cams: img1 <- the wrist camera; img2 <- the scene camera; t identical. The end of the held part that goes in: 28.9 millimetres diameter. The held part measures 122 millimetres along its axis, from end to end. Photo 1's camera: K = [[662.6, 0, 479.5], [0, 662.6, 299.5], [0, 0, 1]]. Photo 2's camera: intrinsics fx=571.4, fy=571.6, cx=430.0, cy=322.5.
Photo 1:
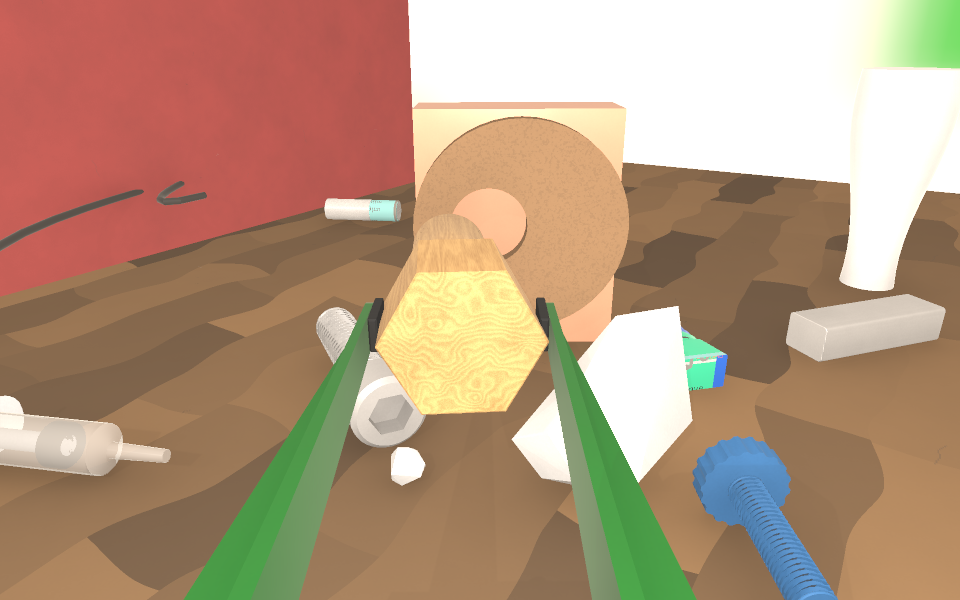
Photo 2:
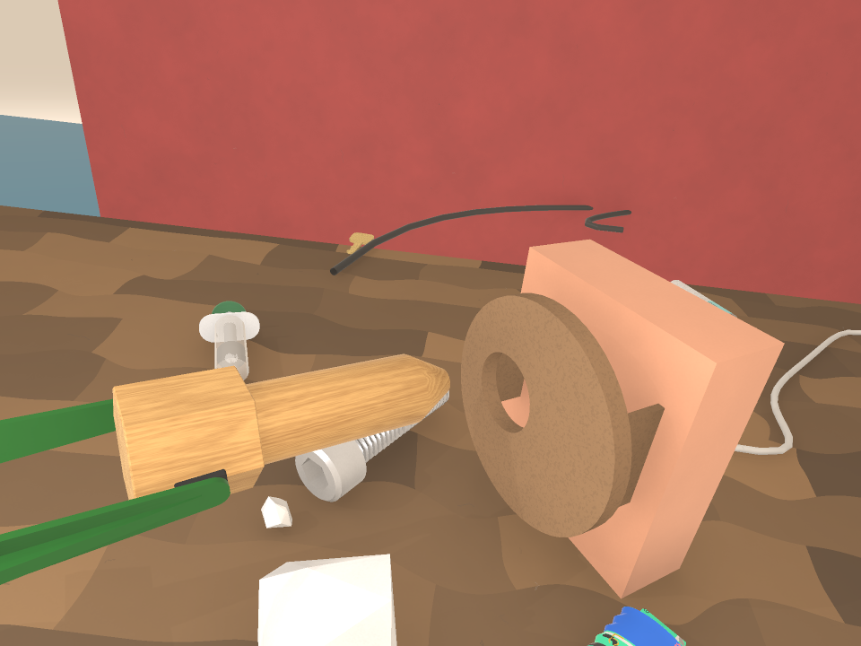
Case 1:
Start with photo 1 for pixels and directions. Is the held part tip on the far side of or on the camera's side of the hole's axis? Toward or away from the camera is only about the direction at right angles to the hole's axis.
far side
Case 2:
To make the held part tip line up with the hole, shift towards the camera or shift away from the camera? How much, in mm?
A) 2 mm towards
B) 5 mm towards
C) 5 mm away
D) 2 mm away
A
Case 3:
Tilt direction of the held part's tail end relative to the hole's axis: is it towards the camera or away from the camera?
towards
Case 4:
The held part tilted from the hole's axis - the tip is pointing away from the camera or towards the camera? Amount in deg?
4° away
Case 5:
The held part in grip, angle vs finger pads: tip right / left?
left
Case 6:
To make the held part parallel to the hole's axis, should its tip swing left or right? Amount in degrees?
4° right
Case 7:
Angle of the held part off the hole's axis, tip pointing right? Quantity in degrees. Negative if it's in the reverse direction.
-4
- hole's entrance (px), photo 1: (488, 226)
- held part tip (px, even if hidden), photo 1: (447, 240)
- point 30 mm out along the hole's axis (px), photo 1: (489, 245)
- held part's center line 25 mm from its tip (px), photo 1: (449, 254)
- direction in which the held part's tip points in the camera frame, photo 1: [-0.08, -0.30, 0.95]
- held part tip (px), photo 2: (442, 380)
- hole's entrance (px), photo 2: (504, 392)
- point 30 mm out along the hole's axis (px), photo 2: (442, 408)
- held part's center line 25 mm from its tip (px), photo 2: (392, 392)
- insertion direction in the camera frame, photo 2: [0.88, -0.16, 0.45]
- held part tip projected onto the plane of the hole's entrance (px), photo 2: (481, 371)
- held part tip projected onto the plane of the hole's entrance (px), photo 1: (449, 228)
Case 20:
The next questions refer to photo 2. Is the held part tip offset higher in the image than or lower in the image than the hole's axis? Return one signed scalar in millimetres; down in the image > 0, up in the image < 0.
-11
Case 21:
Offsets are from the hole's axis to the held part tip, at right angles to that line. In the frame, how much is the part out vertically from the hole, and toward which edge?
11 mm, toward the top edge
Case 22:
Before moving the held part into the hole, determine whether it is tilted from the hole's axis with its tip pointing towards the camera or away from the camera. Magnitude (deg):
6° away
